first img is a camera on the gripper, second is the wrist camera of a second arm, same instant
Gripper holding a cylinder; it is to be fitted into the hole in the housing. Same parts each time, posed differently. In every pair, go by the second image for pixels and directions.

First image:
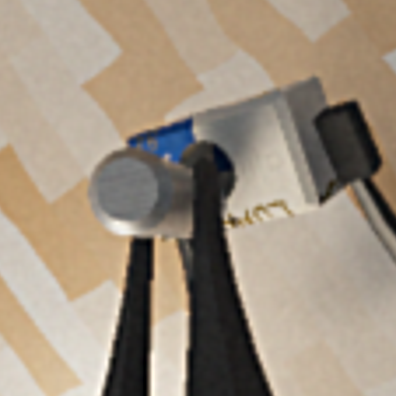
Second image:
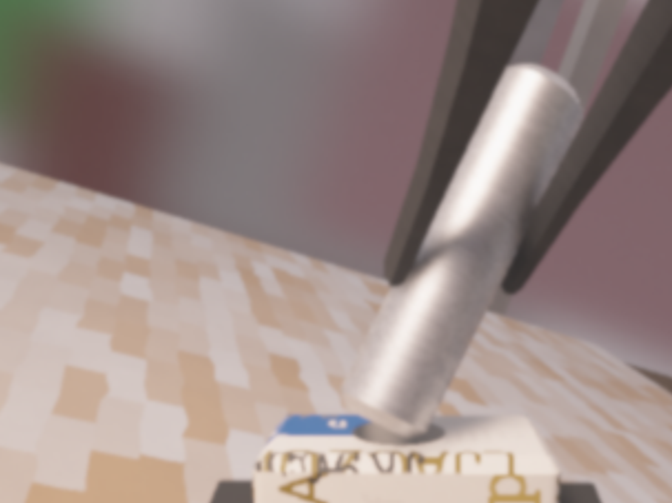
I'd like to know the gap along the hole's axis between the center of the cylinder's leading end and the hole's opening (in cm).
0.33 cm

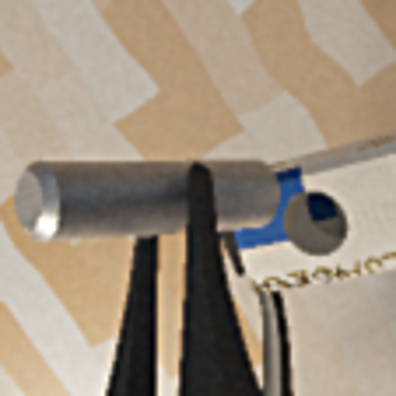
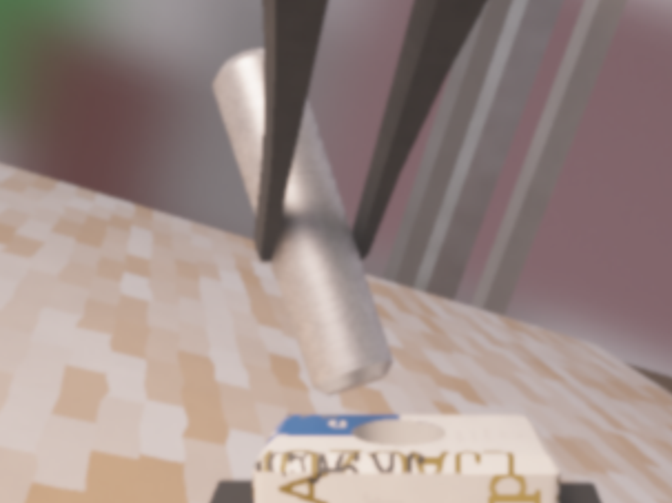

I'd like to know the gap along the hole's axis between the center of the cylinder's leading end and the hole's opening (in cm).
0.52 cm

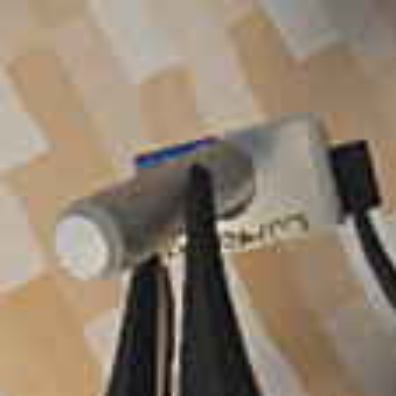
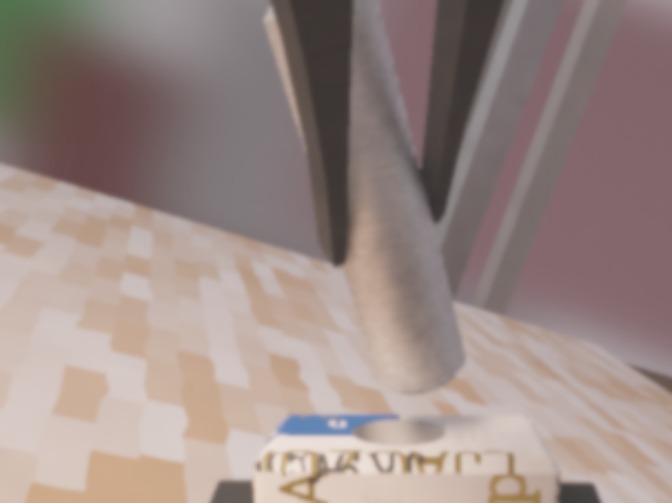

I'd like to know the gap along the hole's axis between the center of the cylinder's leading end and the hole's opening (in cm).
0.83 cm
